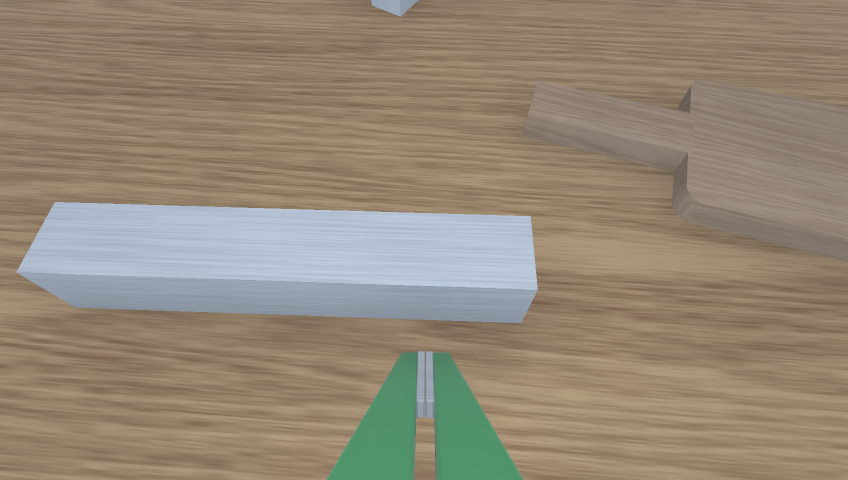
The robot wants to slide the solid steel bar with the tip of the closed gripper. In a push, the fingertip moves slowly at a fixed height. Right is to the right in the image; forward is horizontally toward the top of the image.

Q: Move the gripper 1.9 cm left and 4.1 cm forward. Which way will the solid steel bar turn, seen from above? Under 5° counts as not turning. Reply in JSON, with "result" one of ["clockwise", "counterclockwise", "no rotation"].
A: {"result": "counterclockwise"}
